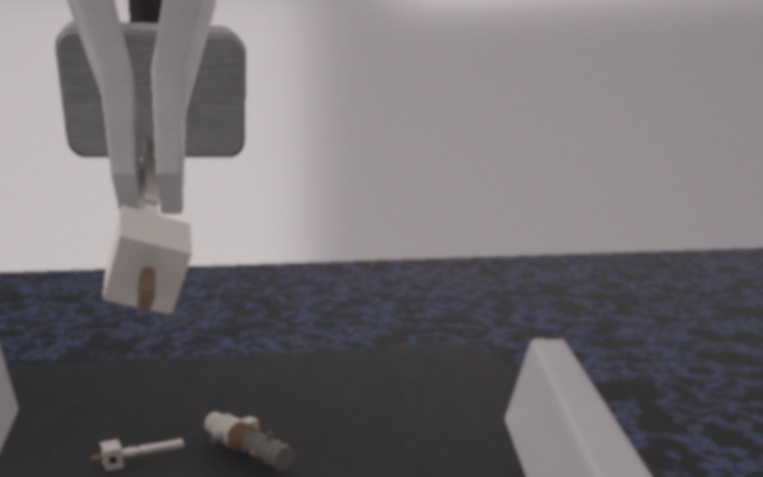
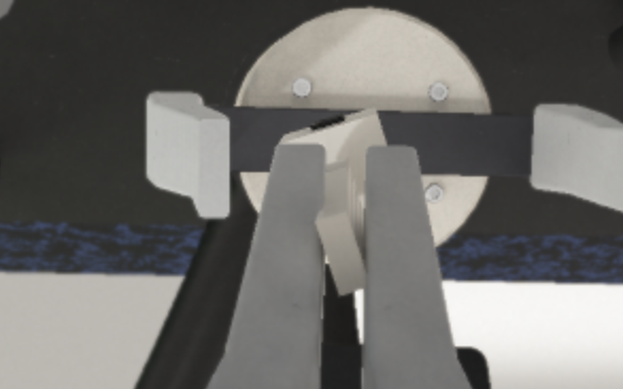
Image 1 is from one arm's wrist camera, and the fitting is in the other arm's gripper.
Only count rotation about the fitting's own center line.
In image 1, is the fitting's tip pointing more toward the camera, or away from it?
toward
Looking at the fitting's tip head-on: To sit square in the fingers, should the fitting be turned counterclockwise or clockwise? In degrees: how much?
19 deg counterclockwise
